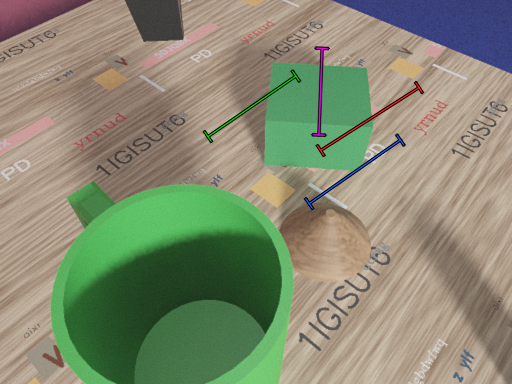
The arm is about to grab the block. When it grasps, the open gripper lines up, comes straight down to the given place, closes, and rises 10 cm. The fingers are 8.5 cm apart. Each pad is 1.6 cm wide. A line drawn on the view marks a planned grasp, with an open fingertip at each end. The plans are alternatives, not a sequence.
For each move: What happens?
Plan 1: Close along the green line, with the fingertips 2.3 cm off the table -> It slips out as the fingers close.
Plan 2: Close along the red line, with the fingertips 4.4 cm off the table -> The fingers miss it, and close on air.
